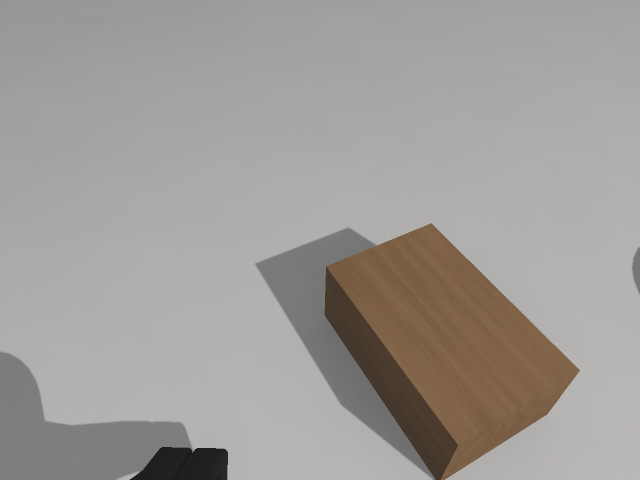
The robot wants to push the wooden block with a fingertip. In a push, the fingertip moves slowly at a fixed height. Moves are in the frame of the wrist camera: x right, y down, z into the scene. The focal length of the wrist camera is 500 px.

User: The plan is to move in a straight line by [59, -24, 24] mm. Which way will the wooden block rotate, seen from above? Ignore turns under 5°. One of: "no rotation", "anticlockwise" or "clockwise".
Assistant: no rotation

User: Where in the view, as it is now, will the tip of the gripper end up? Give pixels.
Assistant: [401, 354]

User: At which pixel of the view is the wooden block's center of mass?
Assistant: [434, 339]

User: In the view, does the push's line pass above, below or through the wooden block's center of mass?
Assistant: Through it

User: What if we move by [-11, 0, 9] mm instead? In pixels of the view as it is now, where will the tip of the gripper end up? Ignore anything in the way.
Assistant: [161, 451]
